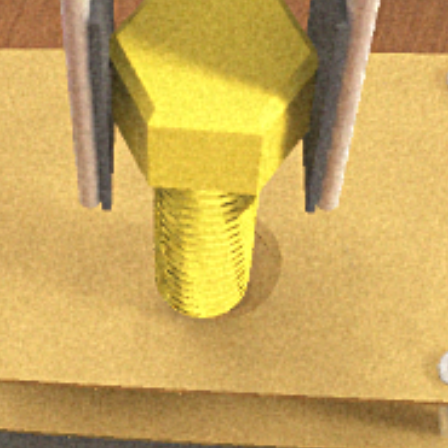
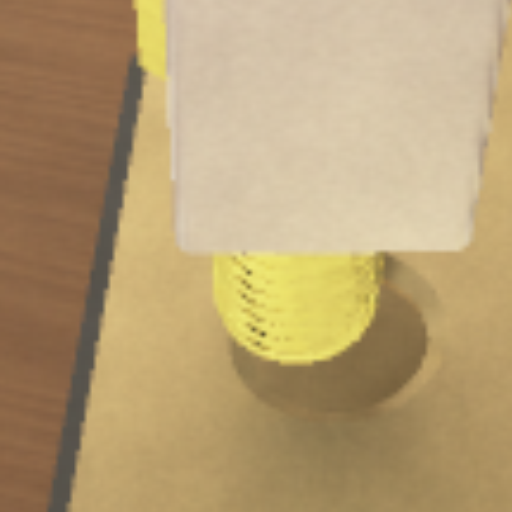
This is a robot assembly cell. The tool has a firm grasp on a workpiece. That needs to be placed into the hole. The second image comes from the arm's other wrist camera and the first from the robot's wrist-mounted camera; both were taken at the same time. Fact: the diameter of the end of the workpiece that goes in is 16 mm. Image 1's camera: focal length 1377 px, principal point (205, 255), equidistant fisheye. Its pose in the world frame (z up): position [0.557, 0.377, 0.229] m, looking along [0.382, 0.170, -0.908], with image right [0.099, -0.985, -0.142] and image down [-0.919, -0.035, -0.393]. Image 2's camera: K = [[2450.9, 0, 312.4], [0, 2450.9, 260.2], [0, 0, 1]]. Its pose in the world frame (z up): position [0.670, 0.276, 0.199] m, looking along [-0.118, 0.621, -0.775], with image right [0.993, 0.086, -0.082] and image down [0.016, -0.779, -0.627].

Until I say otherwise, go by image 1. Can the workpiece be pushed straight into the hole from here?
Not yet. Tilt the workpiece's top 11 degrees to the left and 3 degrees nearer to the camera, pivoting on its tip. Shift the workpiece 3.9 mm to the right and 2.6 mm further from the camera. Then push it straight in.
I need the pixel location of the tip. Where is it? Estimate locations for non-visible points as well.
(201, 277)
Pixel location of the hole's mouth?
(221, 263)
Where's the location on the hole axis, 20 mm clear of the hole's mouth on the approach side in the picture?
(204, 214)
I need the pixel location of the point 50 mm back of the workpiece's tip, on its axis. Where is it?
(210, 103)
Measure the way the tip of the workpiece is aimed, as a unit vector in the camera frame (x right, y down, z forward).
[-0.03, 0.49, 0.87]
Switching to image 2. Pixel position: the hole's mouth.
(338, 333)
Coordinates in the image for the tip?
(296, 292)
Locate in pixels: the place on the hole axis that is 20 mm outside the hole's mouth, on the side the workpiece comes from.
(321, 195)
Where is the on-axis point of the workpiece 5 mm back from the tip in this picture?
(297, 266)
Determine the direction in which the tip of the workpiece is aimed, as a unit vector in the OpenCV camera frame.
[-0.03, 0.49, 0.87]
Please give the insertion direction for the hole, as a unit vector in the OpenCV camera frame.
[0.08, 0.63, 0.77]
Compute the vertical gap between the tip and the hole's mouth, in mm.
2.9 mm
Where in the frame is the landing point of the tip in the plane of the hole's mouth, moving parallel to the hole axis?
(299, 311)
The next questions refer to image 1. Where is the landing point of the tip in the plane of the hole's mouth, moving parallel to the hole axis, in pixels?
(204, 284)
